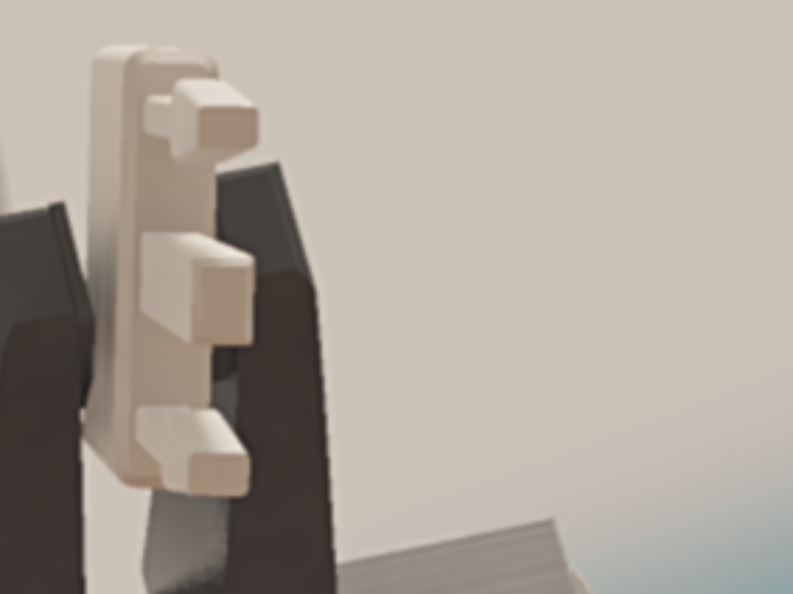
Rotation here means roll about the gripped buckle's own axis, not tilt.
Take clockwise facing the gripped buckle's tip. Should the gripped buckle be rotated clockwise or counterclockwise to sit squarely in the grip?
Counterclockwise

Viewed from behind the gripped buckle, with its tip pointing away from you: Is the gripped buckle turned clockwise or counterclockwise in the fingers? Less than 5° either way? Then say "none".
Counterclockwise

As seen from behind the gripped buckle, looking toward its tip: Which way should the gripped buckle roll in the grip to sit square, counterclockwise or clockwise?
Clockwise

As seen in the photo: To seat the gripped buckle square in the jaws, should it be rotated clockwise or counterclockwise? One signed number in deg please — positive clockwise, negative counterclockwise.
-12
